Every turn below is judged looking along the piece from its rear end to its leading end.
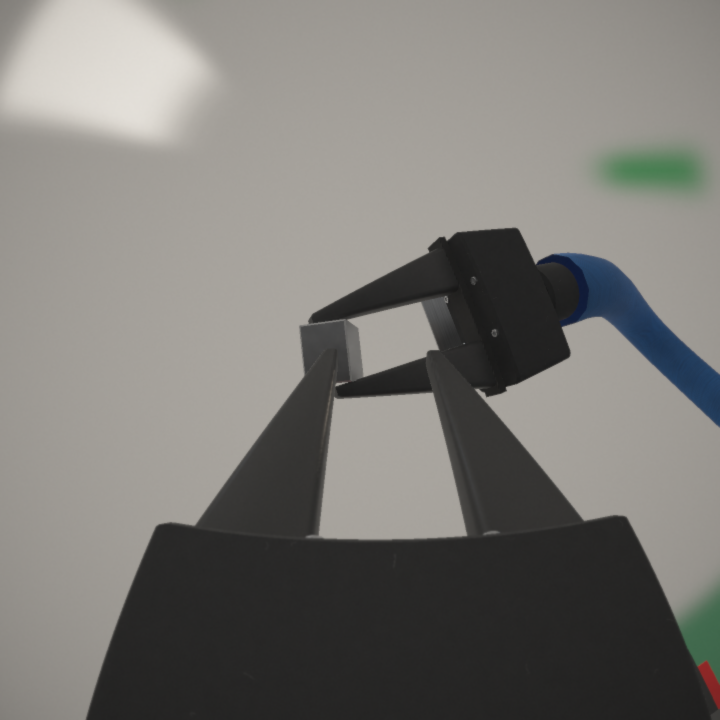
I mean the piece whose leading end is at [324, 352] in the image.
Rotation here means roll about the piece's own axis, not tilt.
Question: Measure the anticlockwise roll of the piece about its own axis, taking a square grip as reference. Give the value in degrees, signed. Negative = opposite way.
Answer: 14
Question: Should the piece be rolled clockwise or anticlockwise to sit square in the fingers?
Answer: clockwise
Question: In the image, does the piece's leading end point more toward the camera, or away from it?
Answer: toward
